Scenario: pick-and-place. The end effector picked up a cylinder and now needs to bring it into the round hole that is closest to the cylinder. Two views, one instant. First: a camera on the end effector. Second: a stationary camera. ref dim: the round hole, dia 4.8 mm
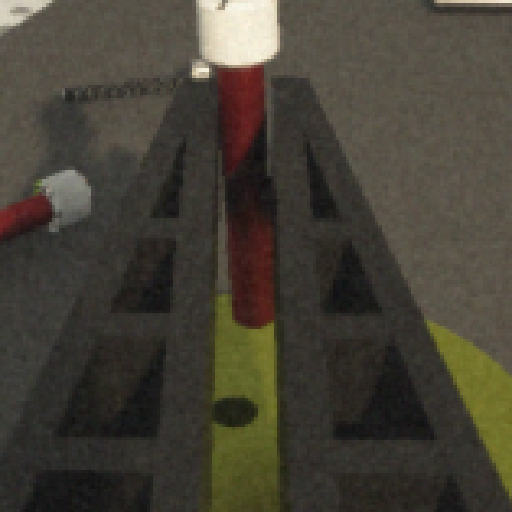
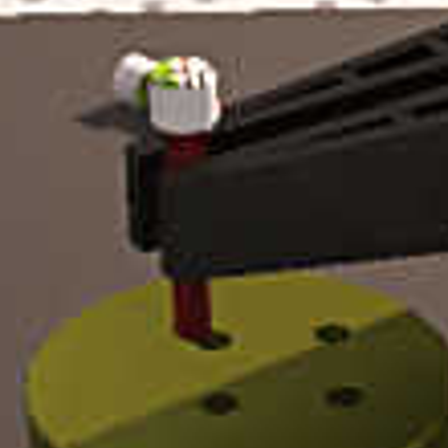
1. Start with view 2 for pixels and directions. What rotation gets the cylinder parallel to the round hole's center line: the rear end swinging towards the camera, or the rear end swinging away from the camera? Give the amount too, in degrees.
away, 2 degrees
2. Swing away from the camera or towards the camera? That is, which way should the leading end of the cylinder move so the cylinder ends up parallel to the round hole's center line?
towards
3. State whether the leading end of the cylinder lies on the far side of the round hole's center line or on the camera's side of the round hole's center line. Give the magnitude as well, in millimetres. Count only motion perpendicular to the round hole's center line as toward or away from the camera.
far side, 1.1 mm
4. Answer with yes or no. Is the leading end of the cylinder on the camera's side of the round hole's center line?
no
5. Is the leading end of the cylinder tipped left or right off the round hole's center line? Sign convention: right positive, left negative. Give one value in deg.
0
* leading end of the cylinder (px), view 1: (254, 320)
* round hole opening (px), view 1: (234, 411)
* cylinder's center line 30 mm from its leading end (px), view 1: (238, 43)
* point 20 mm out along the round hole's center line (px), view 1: (229, 237)
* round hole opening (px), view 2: (219, 403)
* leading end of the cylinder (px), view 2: (192, 335)
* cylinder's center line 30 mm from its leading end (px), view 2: (183, 113)
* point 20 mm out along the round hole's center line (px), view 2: (214, 259)
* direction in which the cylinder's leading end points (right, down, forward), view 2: [-0.04, 0.85, 0.52]
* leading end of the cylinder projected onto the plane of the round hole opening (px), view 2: (195, 400)
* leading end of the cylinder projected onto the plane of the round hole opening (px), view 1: (256, 397)
